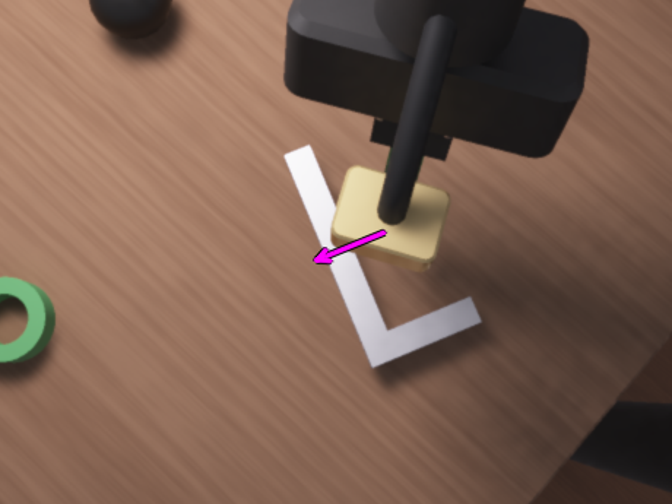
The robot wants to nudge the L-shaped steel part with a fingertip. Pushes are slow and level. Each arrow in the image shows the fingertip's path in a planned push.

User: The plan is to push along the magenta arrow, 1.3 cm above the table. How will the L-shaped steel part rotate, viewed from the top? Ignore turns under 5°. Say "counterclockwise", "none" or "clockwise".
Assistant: counterclockwise
